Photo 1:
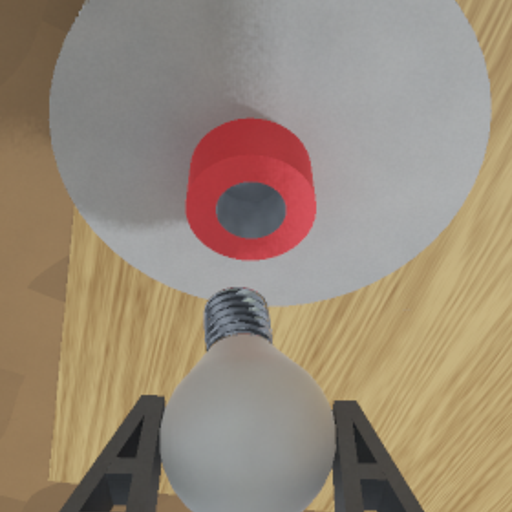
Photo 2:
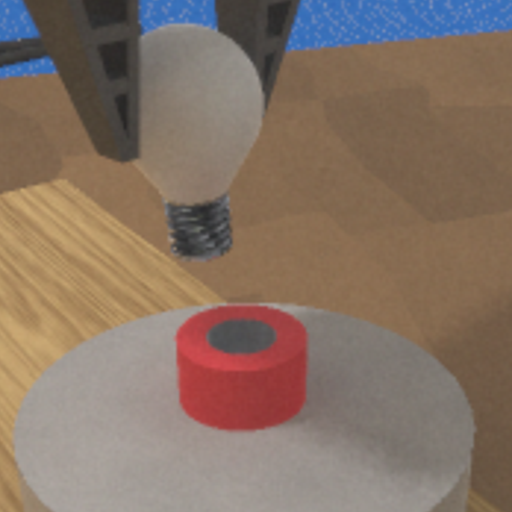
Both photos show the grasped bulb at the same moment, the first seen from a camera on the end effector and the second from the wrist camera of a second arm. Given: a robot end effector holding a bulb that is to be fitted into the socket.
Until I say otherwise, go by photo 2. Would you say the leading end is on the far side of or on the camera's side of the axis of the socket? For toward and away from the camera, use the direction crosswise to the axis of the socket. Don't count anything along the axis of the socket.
Far side
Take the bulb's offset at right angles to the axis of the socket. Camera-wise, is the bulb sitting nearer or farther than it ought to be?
farther
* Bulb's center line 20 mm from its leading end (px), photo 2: (191, 161)
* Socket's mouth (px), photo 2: (241, 336)
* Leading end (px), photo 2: (201, 247)
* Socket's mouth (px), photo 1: (251, 211)
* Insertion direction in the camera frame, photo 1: [-0.03, -0.66, 0.75]
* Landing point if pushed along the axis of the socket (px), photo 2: (204, 308)
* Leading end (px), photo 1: (235, 308)
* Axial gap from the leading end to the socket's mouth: 15.0 mm
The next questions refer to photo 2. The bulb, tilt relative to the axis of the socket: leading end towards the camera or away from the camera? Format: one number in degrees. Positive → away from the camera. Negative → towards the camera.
+3
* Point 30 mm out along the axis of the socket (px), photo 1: (251, 310)
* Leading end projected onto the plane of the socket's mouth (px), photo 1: (236, 262)
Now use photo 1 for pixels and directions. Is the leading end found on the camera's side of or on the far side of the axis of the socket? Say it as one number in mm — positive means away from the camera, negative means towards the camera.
+14.7
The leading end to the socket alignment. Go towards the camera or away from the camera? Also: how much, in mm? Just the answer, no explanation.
Towards, 14.7 mm
